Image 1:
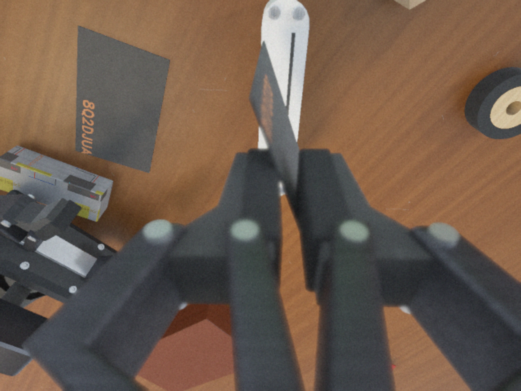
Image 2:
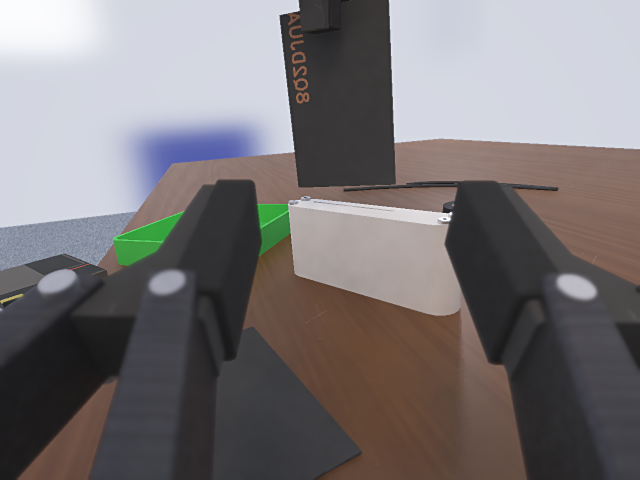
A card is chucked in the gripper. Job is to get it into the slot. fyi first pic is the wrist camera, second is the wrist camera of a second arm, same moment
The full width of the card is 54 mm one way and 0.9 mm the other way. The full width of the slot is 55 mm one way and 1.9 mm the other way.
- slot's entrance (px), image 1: (288, 93)
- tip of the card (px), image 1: (282, 99)
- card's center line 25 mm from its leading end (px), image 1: (283, 117)
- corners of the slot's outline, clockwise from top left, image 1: (291, 33), (295, 33), (286, 142), (283, 142)
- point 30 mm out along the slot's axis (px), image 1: (292, 114)
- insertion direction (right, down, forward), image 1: [0.02, -0.57, 0.82]
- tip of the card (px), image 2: (345, 186)
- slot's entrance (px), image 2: (350, 206)
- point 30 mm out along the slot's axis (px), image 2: (347, 150)
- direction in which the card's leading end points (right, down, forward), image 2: [0.09, 0.95, 0.30]
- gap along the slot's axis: 11.6 mm
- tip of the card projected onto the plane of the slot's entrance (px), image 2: (346, 207)
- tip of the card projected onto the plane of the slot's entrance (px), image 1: (281, 92)
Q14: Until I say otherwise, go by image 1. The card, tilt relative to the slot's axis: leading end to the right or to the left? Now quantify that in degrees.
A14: 1° right
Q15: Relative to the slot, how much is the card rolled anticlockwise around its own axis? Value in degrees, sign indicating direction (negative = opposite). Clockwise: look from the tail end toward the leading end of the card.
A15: 22
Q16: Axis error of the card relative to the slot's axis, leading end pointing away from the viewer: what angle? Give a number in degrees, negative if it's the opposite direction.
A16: 1
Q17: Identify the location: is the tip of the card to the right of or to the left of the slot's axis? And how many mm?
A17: 3.5 mm left
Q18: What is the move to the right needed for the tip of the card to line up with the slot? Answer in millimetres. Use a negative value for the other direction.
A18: 3.5
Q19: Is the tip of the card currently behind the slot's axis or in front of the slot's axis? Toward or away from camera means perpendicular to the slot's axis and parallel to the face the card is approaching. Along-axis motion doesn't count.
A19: in front
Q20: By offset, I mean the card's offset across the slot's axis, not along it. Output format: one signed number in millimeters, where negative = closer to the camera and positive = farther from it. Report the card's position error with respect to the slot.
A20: -1.0
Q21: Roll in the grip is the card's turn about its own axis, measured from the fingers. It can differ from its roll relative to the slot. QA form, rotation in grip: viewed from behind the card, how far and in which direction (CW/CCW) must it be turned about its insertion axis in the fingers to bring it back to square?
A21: 20° CW
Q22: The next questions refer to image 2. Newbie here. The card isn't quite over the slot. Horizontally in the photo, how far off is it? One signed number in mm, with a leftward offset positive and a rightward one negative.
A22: +2.4 mm
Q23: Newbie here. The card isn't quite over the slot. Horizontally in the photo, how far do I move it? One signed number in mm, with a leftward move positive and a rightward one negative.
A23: -2.4 mm
